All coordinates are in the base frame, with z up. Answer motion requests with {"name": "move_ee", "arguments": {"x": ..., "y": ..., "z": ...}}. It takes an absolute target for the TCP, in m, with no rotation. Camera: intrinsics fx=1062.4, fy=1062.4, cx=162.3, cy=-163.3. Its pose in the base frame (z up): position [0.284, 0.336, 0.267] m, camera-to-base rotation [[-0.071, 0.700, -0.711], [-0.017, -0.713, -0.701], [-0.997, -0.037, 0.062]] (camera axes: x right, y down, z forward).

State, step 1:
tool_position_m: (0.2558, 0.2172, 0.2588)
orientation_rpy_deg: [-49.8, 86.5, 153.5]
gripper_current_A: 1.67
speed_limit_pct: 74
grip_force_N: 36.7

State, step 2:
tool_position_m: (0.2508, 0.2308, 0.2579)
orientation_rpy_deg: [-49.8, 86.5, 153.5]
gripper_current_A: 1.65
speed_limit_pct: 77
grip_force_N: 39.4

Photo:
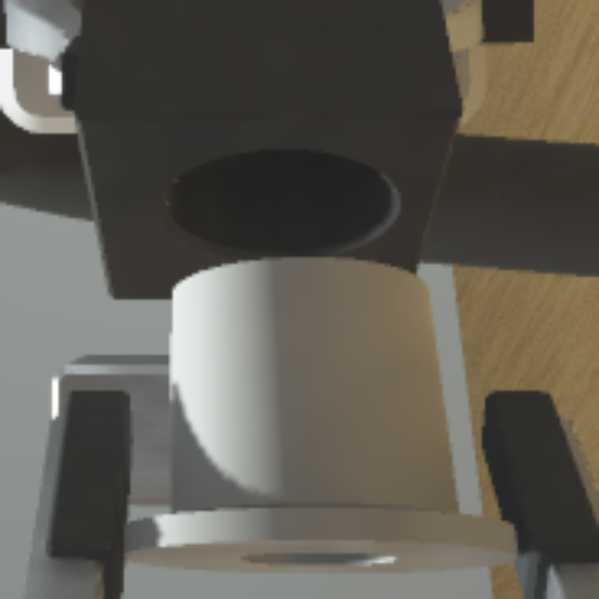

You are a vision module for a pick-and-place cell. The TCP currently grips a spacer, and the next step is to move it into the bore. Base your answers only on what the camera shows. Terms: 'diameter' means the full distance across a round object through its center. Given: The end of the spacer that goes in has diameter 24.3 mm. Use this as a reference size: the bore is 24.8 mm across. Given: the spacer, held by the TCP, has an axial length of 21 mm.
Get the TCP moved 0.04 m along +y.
{"name": "move_ee", "arguments": {"x": 0.2508, "y": 0.2708, "z": 0.2579}}
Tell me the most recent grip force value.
39.4 N
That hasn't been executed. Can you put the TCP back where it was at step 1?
{"name": "move_ee", "arguments": {"x": 0.2558, "y": 0.2172, "z": 0.2588}}
